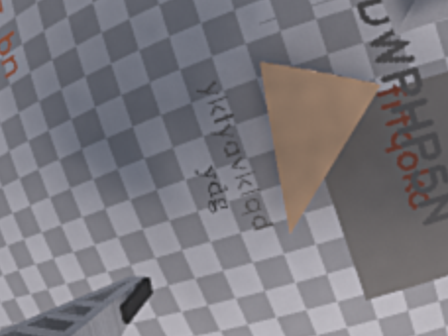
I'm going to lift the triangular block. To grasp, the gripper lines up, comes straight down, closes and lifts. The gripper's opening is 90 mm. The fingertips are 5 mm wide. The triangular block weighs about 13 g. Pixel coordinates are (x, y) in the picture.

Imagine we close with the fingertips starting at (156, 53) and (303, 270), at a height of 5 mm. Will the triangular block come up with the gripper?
No
